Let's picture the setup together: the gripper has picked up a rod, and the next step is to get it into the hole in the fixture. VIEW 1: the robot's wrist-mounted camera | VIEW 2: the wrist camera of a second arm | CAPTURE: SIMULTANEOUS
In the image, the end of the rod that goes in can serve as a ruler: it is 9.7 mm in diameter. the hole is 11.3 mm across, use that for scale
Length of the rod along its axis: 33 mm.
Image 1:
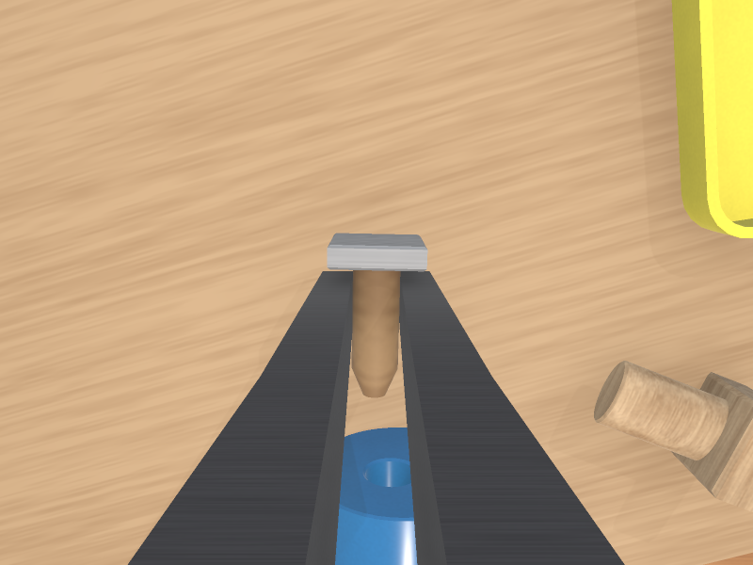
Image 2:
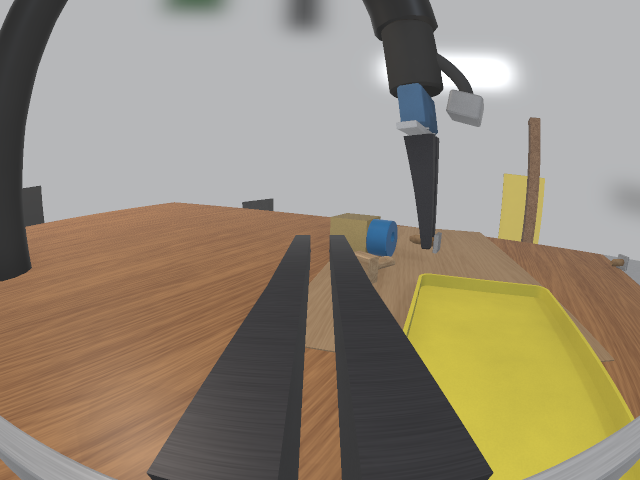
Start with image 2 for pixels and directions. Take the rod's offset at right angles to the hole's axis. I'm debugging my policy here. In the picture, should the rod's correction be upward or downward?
Downward

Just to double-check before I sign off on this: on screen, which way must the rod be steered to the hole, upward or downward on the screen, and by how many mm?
Downward, 0.9 mm

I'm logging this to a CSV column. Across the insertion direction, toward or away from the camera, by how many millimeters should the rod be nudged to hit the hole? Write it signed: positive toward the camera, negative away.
3.6
